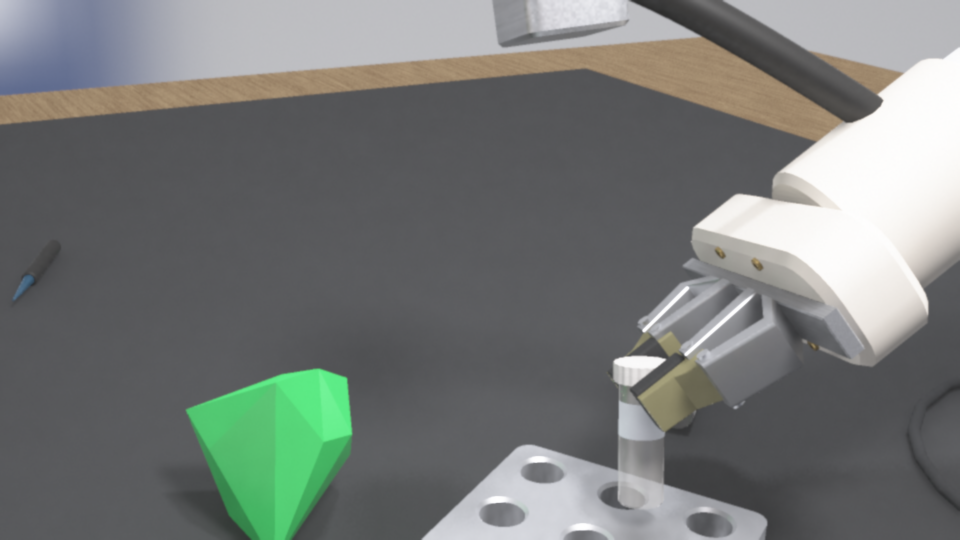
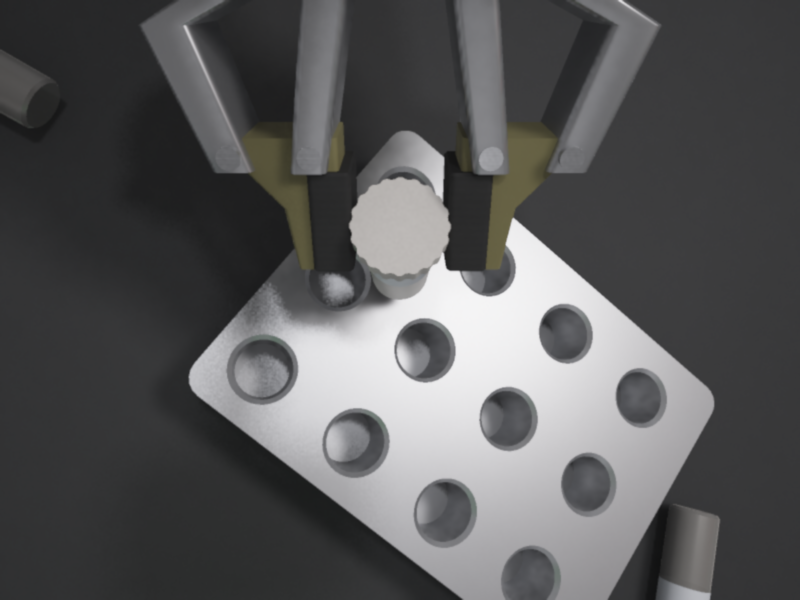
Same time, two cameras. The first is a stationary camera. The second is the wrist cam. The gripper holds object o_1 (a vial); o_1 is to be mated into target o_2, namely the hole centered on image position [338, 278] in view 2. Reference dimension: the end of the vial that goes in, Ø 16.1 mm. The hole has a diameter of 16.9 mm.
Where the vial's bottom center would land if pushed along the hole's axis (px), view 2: (393, 277)
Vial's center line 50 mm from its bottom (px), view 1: (642, 366)

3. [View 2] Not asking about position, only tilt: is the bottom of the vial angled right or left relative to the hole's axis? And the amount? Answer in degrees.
Right, 14 degrees

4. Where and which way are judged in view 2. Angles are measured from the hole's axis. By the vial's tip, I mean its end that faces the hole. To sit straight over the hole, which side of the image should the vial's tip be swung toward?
Left
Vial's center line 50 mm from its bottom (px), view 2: (399, 228)

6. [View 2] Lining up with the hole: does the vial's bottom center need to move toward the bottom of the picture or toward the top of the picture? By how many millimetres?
Down, 1.1 mm

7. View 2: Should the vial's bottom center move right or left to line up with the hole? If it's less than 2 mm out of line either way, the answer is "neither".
Left

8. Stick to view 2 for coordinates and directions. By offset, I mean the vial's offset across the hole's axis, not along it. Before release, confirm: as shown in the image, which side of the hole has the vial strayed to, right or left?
Right
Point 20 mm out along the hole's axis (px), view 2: (349, 265)
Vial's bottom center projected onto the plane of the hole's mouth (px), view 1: (638, 520)
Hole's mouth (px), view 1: (623, 495)
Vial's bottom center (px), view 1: (640, 502)
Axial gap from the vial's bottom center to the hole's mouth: 7.6 mm
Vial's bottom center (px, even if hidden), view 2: (399, 272)
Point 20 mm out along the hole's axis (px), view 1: (627, 448)

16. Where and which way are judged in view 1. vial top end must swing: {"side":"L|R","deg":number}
{"side":"R","deg":5}

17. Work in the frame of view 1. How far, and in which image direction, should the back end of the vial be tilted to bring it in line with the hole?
5° to the right
